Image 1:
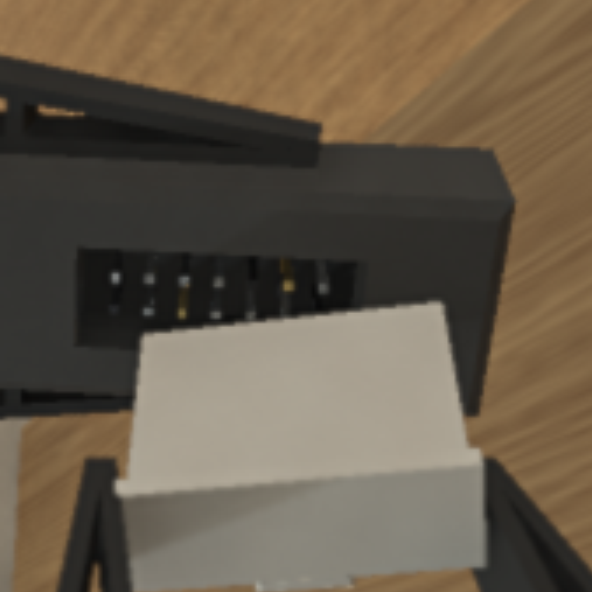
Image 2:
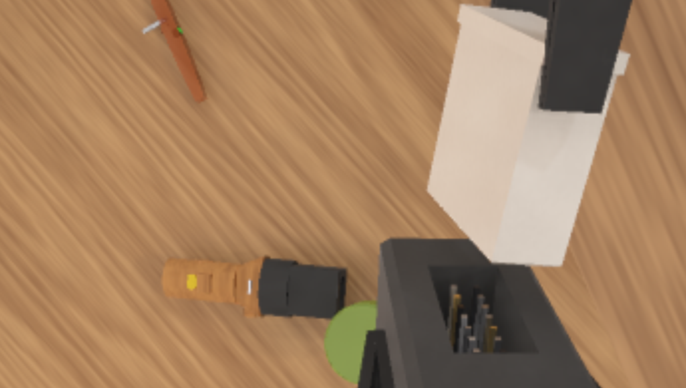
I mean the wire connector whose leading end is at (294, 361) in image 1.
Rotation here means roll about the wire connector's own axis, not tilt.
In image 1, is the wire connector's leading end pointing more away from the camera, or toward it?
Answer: Away
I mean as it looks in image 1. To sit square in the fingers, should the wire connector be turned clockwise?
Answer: Yes
